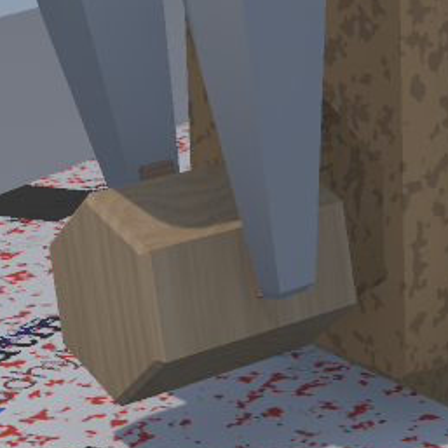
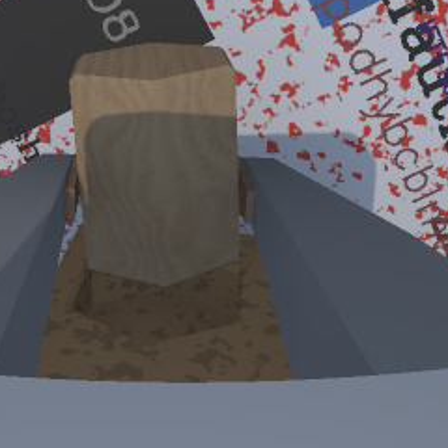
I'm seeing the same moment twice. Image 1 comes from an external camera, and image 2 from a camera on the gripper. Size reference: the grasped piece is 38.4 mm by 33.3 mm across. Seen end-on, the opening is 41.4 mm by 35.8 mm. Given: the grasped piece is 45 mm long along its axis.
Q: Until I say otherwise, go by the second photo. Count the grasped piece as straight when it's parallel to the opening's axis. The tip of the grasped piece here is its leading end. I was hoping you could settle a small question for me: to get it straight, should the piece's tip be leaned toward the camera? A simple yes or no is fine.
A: No
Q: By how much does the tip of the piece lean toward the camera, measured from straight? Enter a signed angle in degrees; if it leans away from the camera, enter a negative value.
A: 1.6°
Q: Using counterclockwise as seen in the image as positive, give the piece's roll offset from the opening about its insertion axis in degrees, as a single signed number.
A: 9.0
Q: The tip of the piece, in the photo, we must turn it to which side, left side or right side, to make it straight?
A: left
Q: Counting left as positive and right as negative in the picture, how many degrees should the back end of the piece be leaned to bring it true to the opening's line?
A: -4.4°
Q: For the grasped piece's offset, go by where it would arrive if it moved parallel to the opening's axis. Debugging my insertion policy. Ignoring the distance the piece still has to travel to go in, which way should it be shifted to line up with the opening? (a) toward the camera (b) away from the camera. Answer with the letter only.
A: a
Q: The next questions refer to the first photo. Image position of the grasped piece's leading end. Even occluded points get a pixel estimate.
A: (299, 246)
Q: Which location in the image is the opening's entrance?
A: (324, 204)
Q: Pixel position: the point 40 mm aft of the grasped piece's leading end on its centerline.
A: (124, 294)
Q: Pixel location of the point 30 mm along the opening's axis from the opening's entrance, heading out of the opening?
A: (192, 231)
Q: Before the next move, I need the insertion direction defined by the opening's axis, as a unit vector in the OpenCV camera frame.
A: [0.81, -0.11, 0.57]
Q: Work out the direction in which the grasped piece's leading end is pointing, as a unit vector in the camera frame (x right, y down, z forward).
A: [0.76, -0.14, 0.63]
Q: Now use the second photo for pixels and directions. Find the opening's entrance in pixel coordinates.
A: (158, 288)
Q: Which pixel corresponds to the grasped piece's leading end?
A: (162, 248)
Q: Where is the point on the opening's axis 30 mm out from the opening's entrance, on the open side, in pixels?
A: (161, 168)
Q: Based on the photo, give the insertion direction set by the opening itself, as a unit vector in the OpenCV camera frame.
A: [-0.01, 0.97, 0.26]
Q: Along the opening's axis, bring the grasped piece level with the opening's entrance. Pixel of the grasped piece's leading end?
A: (162, 271)
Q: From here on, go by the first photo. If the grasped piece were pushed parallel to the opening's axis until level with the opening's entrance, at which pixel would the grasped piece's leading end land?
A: (325, 241)
